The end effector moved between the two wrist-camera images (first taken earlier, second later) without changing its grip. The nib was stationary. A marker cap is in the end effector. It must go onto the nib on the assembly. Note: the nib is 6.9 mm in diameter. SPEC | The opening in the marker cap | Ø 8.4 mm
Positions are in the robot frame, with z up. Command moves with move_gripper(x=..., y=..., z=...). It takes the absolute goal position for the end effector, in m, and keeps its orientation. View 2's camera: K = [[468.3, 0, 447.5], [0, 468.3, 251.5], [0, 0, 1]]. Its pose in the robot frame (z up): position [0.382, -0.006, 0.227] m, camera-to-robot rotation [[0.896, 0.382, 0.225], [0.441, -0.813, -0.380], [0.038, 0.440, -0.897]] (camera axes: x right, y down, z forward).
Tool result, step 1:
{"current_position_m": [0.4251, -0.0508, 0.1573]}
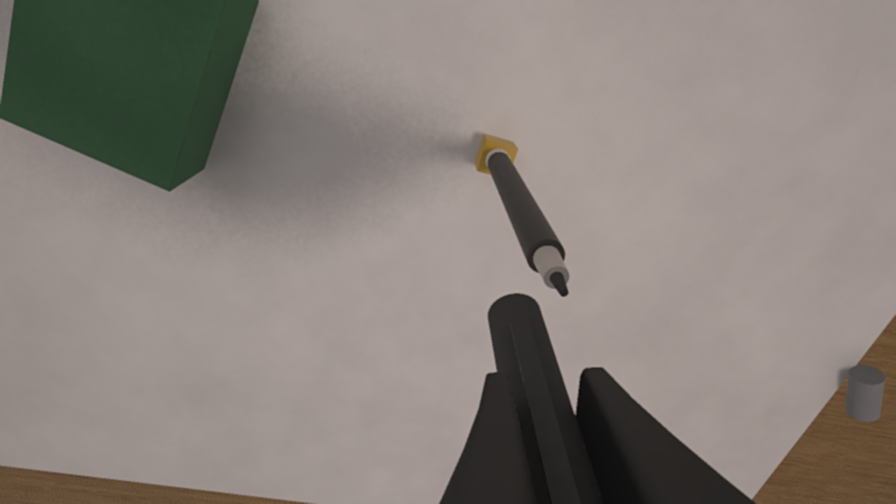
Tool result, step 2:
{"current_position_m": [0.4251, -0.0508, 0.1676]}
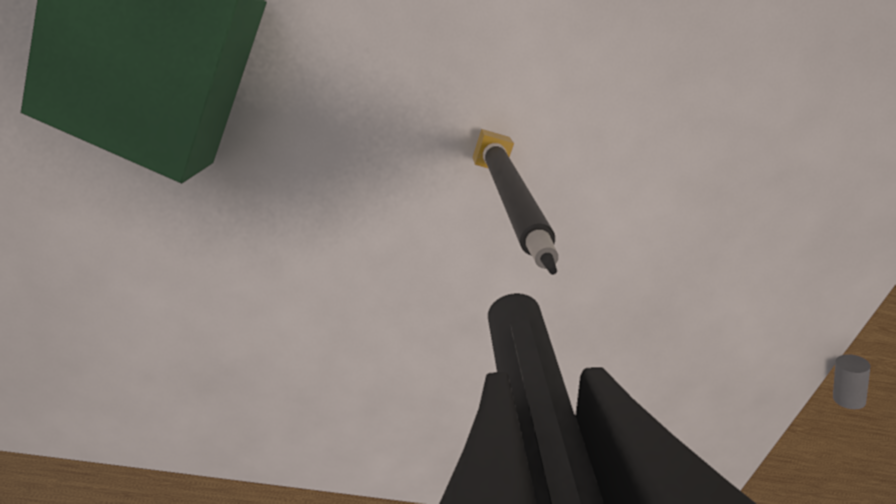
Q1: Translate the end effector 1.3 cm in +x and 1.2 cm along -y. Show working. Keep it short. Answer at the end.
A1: Now at [0.4251, -0.0508, 0.1676]
Move by [0.0130, -0.0120, 0.0000]
x: 0.4251 + 0.0130 = 0.4381
y: -0.0508 - 0.0120 = -0.0628
z: 0.1676 + 0.0000 = 0.1676
Answer: move_gripper(x=0.4381, y=-0.0628, z=0.1676)
